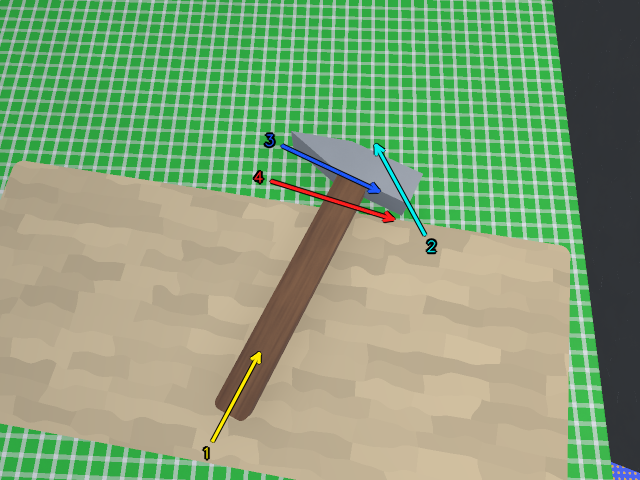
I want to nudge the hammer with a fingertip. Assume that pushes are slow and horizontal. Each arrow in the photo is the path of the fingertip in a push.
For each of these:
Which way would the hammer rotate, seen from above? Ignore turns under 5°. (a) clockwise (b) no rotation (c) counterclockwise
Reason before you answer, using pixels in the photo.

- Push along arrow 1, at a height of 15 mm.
Center of mass: [356, 184]
Path: [212, 440] to [259, 353]
Looking along the push, its line passes 4 mm left of the center of mass.
That leaves almost no lever to turn it.
Answer: b
